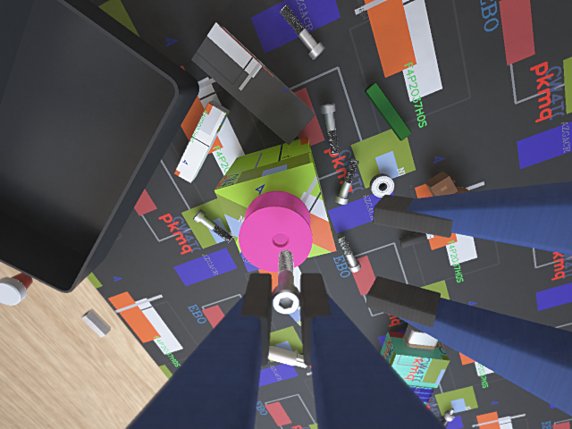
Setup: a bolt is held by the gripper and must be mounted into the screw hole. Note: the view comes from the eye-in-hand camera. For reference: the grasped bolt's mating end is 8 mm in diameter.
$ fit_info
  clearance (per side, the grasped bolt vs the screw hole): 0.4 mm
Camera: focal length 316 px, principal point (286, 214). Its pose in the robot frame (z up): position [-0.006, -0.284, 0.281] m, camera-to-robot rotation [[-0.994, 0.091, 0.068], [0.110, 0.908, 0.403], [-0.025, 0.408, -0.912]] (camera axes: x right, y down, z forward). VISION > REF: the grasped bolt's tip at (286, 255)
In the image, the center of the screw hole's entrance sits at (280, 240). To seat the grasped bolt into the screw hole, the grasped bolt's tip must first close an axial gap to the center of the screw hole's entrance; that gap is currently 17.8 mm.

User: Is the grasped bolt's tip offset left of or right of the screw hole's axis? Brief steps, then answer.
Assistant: Tip at (286, 255), screw hole at (280, 240)
Gap along the axis ≈ 17.8 mm
Pushed straight in, it lands at (286, 240)
Its miss has a component of 6.3 px right
Scale that way ≈ 1.67 px/mm
Offset = 6.3 / 1.67 = 3.8 mm
So: Right

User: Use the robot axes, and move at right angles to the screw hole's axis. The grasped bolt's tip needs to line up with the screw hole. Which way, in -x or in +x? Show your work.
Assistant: Move right ≈ -3.8 mm, along [-0.99, 0.17, 0.00]
Move away from the camera ≈ 0.2 mm, along [0.17, 0.99, 0.00]
x: -3.8 × -0.99 + 0.2 × 0.17 = 3.8 mm
So: +x

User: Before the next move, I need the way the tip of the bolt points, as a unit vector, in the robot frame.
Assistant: [0.03, 0.04, -1.00]

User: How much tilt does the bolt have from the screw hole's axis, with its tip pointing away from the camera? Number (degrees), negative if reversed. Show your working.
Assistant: If it were straight, the bolt would be seen about 32° from end-on
It's seen about 29° from end-on
Its rear end leans 32 - 29 = 3° toward the camera, so its tip points away from the camera
So: 3

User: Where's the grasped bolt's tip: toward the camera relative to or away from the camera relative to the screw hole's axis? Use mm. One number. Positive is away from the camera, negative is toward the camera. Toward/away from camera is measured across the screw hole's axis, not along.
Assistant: -0.2

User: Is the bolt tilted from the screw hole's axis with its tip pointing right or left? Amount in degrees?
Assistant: Left, 1°

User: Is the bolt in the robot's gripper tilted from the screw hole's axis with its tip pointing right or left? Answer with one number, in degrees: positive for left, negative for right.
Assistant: 1

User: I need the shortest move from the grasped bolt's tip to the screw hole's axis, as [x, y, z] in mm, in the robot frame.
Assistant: [3.8, -0.4, 0.0]

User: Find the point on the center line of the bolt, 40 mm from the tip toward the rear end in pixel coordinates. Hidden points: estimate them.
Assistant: (286, 301)

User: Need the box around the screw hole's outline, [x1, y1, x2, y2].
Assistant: [273, 233, 287, 246]

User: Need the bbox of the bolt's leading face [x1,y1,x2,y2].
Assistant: [279, 249, 292, 261]

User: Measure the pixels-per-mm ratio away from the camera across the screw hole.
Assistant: 1.5

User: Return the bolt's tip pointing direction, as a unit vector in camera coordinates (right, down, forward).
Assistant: [0.00, -0.37, 0.93]
